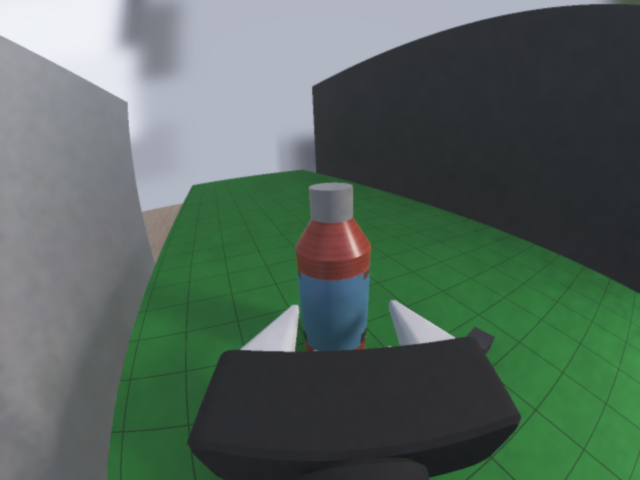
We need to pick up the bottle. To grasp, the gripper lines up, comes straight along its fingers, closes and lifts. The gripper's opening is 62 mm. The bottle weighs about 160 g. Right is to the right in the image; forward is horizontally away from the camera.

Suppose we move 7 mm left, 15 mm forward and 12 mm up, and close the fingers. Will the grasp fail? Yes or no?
No

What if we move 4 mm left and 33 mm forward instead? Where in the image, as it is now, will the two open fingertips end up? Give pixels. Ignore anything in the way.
[297, 284] and [375, 281]

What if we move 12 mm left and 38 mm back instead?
[272, 347] and [381, 344]

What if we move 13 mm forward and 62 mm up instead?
[292, 215] and [390, 212]

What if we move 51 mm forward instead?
[302, 273] and [375, 270]

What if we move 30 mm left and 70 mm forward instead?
[271, 264] and [338, 261]

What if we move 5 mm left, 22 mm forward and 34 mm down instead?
[297, 326] and [373, 323]

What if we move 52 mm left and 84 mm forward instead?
[252, 258] and [315, 256]
